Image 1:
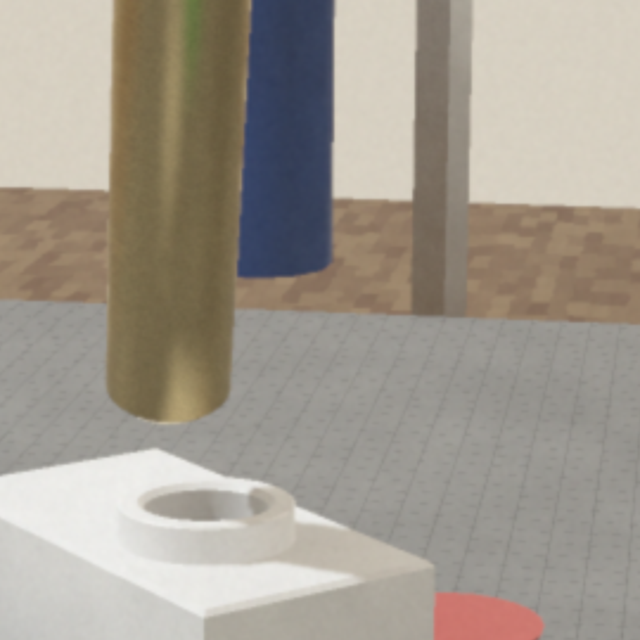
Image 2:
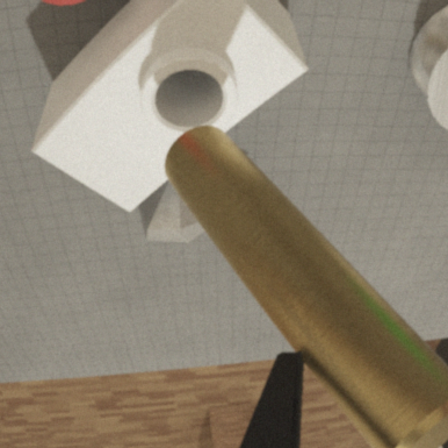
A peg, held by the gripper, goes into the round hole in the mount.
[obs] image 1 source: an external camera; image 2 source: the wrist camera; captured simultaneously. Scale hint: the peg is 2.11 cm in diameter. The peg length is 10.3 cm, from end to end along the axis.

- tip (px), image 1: (168, 392)
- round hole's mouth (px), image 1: (206, 501)
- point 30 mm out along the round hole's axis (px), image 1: (206, 329)
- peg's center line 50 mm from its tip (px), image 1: (177, 138)
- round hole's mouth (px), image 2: (189, 101)
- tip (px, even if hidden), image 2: (196, 155)
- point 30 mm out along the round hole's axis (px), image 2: (190, 163)
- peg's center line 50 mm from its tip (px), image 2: (285, 261)
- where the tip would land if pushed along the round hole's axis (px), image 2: (194, 117)
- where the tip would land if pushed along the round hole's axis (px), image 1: (168, 502)
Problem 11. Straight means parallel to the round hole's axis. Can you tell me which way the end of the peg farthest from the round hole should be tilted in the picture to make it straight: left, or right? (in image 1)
Left
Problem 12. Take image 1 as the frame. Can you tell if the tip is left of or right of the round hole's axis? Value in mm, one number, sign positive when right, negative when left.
-6.4
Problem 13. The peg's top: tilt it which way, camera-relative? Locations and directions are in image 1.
Away from the camera.
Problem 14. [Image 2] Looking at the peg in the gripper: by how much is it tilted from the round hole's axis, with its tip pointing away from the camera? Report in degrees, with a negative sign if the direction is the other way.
6
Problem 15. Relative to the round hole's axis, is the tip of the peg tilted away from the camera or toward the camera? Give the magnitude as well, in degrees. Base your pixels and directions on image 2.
away, 6°
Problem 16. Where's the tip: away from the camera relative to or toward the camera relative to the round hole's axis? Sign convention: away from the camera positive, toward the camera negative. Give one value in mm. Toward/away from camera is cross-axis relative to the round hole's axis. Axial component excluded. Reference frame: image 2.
6.2
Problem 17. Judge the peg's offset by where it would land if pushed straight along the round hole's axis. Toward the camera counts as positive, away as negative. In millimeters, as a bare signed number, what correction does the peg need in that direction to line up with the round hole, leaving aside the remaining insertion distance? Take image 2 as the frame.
6.2
